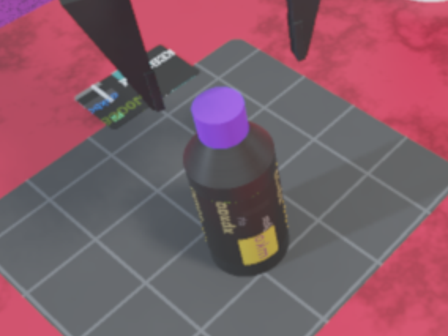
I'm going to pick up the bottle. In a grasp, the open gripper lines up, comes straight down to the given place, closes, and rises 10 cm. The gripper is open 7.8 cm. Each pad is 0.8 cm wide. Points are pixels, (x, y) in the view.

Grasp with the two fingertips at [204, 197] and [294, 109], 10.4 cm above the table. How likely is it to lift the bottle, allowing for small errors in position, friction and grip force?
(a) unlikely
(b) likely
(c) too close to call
a
